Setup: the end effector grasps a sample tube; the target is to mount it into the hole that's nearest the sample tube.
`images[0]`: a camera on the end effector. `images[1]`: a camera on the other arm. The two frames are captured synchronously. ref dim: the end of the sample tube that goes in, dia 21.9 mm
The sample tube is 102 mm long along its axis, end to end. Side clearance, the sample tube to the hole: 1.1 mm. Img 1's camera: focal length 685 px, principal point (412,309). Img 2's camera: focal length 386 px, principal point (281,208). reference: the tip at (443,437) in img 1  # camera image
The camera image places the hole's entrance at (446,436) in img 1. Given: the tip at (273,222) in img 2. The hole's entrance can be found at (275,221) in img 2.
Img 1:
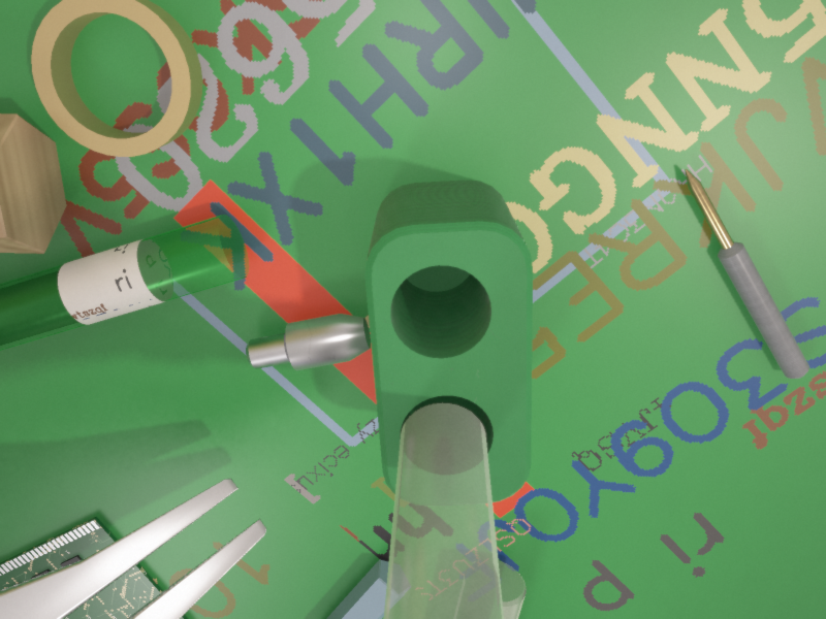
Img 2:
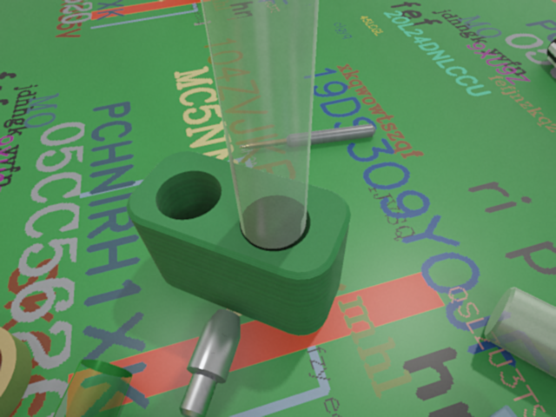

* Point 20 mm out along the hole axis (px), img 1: (449,484)
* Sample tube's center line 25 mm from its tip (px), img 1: (443,502)
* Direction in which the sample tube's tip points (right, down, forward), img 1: [0.04, -0.42, 0.91]
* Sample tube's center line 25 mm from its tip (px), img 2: (270,172)
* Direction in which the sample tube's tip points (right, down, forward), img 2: [0.02, 0.60, 0.80]
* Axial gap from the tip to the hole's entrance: 1 mm
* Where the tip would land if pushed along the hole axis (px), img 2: (273,223)
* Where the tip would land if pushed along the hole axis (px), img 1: (443,435)
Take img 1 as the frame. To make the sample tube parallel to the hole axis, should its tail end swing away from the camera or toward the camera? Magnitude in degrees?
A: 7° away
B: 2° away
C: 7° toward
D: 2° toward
D
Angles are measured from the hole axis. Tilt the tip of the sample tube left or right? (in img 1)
Left
